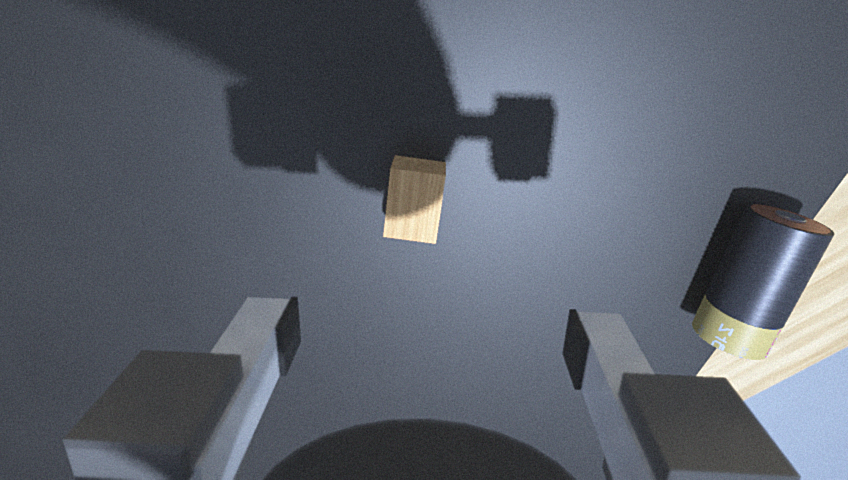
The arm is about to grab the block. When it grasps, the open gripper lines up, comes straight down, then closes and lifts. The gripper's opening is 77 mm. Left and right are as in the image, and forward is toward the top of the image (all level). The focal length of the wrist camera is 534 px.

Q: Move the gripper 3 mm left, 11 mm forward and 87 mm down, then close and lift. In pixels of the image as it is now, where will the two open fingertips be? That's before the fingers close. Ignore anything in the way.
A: (341, 189) and (519, 196)

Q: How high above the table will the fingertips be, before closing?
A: 11 mm

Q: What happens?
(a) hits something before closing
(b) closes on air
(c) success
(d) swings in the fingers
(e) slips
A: c

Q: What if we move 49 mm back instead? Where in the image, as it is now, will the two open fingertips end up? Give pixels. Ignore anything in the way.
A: (313, 447) and (549, 459)

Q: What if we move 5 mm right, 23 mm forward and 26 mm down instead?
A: (330, 215) and (573, 225)

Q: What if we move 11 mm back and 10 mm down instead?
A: (312, 332) and (556, 343)

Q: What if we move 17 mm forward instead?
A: (294, 266) and (571, 278)
